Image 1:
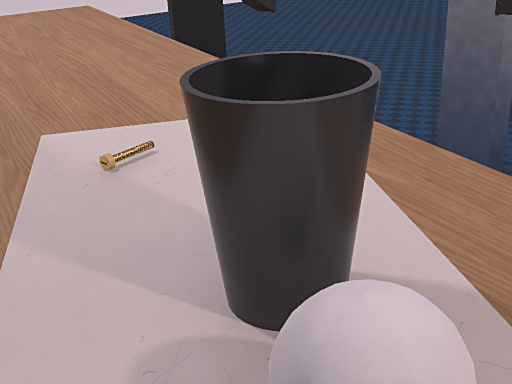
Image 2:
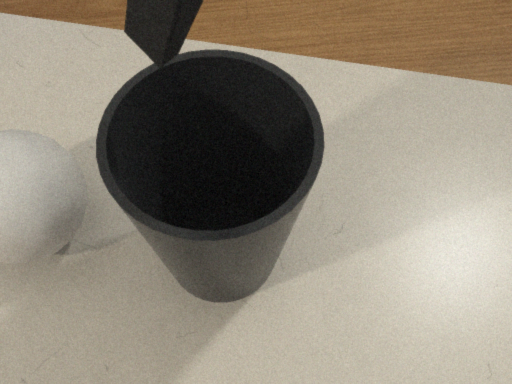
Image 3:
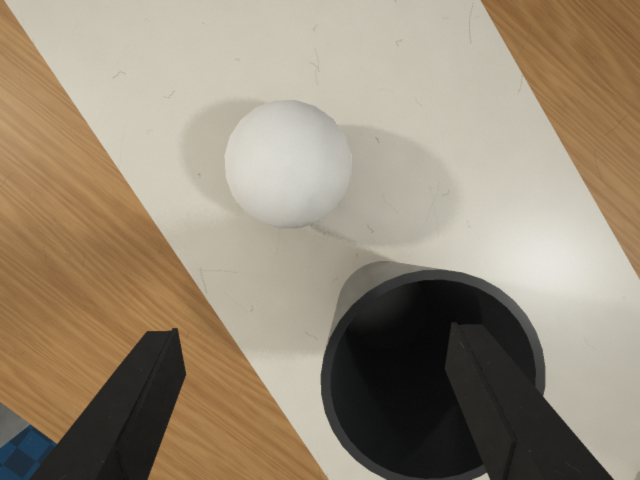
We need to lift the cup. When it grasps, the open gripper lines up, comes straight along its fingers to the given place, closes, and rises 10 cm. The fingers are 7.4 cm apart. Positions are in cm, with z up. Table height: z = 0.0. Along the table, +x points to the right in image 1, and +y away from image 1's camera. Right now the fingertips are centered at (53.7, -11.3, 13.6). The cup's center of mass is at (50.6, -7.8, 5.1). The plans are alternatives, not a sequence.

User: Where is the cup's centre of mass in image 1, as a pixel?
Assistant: (283, 198)

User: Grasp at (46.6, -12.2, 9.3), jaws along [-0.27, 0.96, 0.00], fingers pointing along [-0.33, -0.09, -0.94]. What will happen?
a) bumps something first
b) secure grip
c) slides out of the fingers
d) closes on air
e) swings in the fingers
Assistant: a

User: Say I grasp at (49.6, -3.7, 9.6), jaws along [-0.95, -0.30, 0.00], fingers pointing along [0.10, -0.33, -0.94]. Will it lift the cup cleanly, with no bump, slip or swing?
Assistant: No.

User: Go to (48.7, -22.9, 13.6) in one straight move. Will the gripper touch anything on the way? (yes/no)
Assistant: no

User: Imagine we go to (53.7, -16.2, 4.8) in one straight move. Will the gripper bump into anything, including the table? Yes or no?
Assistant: Yes
